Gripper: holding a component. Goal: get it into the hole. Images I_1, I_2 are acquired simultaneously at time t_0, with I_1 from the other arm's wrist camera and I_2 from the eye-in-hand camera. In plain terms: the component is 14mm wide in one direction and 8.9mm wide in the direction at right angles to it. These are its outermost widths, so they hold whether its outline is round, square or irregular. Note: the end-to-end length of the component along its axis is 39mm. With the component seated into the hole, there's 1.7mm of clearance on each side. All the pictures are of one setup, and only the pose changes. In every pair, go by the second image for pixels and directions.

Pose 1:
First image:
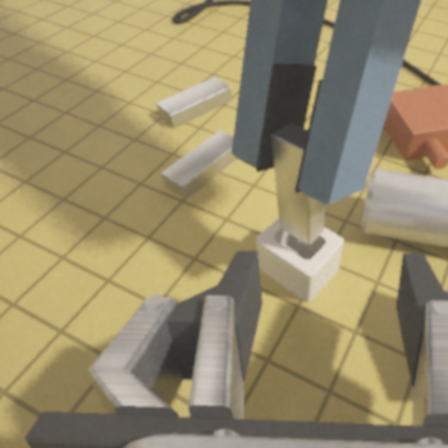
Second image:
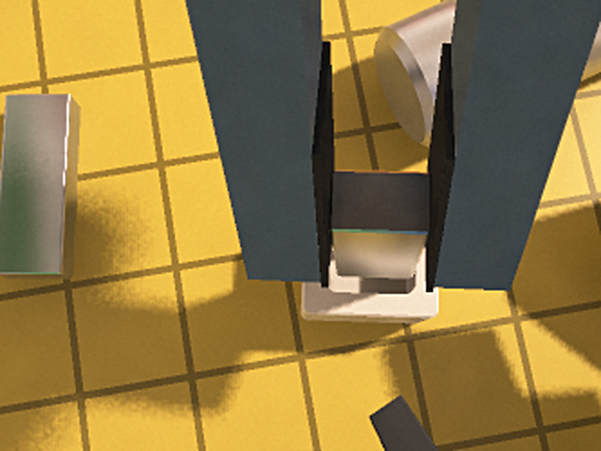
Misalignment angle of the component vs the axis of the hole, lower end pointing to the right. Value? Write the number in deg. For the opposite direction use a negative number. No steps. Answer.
5

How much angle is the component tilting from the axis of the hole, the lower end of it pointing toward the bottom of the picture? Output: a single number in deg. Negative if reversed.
3

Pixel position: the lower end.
(375, 254)

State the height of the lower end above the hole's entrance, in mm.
5.2

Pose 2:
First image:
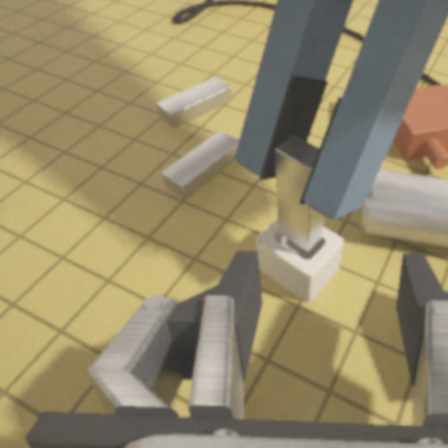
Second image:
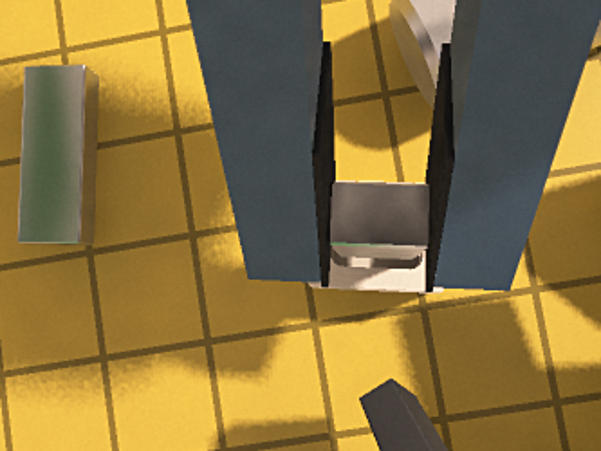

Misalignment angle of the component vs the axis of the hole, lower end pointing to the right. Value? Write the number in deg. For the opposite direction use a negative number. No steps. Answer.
0

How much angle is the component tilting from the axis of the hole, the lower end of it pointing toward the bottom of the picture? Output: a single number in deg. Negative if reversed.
0

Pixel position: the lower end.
(377, 234)

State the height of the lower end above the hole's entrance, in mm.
2.9

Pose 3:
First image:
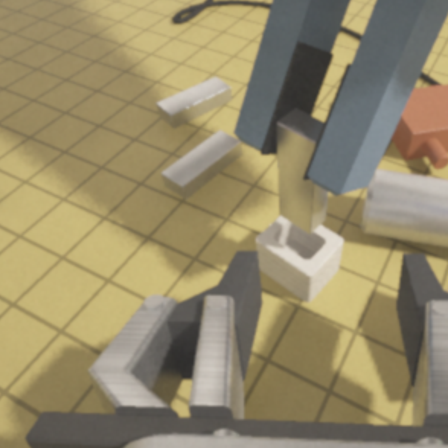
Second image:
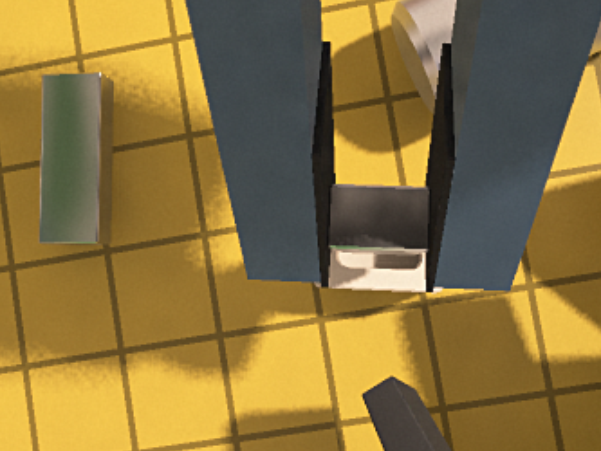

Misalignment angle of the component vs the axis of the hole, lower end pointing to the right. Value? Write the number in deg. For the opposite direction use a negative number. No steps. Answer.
0

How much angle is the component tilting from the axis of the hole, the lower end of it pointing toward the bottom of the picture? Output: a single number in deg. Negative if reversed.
0

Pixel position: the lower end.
(379, 230)

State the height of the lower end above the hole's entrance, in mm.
11.3

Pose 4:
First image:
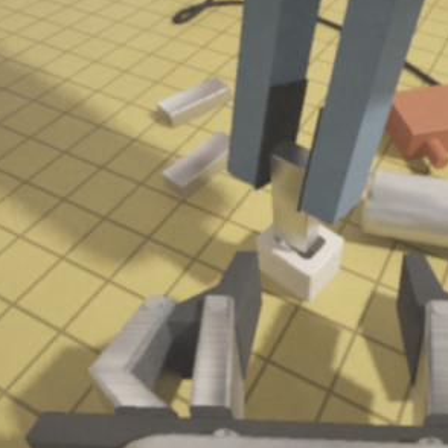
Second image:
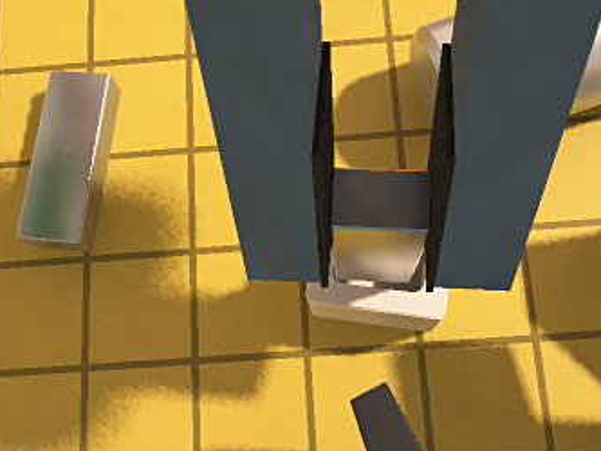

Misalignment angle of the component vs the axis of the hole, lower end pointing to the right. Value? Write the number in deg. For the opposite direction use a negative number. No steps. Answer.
0

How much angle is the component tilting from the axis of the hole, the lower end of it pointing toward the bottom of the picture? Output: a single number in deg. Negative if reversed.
0

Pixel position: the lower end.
(374, 258)

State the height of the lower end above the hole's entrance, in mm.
1.5
